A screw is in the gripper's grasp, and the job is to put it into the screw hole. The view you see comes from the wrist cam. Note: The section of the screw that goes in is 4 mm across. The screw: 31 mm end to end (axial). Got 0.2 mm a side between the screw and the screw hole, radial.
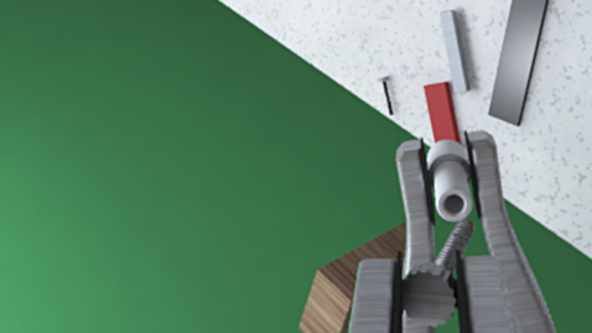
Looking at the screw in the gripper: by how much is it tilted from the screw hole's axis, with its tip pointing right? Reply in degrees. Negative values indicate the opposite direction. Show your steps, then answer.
Tip at (465, 226)
30 mm back along its center line: (428, 295)
If it were straight, that would be at (480, 300)
The difference has a component of 49.6 px left
At about 6.18 px/mm, that's 49.6 / 6.18 = 8.0 mm
Its tail end leans asin(8.0 / 30) = 15° that way, so its tip points right
=> 15
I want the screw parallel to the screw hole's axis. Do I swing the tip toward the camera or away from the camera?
Toward
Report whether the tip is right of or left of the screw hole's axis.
Right
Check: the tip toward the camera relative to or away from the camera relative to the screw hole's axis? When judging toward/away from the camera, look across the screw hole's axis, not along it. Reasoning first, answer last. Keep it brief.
Tip at (465, 226), screw hole at (454, 204)
Gap along the axis ≈ 4.9 mm
Pushed straight in, it lands at (464, 217)
Its miss has a component of 14.5 px away from the camera
Scale that way ≈ 4.36 px/mm
Offset = 14.5 / 4.36 = 3.3 mm
=> Away
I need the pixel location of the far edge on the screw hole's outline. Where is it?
(456, 214)
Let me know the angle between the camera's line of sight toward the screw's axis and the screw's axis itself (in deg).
25°
